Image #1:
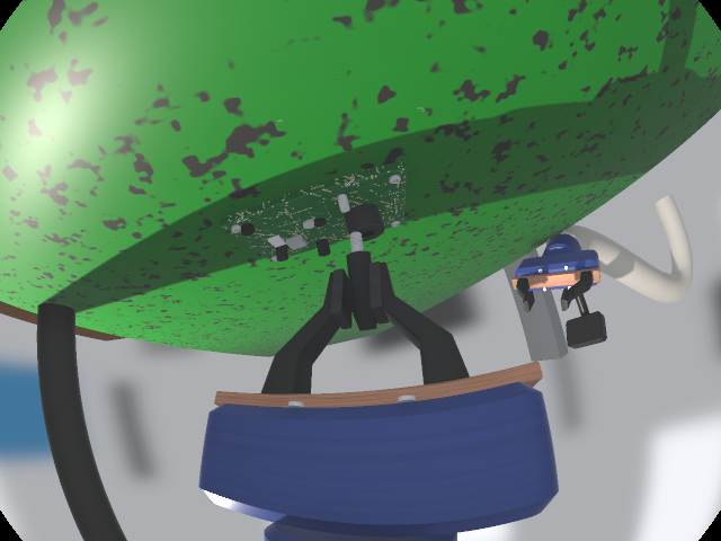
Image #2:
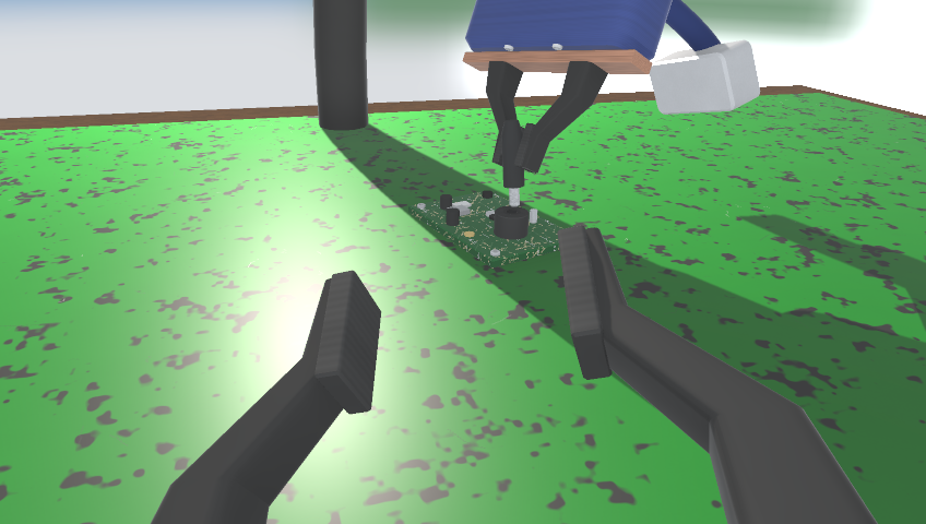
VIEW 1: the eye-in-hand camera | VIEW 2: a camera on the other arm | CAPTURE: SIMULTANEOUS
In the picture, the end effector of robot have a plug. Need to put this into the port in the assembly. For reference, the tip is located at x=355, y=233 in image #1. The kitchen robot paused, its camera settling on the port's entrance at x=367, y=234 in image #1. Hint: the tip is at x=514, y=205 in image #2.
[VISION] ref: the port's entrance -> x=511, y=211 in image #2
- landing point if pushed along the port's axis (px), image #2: x=514, y=206

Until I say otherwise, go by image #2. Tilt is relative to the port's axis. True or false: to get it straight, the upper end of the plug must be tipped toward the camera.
True

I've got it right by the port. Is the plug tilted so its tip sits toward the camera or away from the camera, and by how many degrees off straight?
Tip toward the camera, 4.7°

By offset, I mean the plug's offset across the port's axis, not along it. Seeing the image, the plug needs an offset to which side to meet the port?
The left
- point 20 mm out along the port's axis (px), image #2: x=513, y=175

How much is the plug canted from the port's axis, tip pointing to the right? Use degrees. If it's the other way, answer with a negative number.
5.1

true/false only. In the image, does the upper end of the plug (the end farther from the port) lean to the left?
true
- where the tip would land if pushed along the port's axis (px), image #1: x=355, y=232

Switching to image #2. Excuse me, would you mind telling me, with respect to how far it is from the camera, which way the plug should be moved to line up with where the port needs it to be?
Nearer the camera

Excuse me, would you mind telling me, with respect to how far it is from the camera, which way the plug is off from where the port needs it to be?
Too far from the camera
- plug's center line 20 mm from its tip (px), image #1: x=360, y=274
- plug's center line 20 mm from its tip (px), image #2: x=513, y=168
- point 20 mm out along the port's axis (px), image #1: x=378, y=272
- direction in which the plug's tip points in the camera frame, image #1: [-0.13, -0.96, 0.25]

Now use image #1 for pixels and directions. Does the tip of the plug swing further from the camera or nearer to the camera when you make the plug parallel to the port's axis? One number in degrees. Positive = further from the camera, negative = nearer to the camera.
1.3
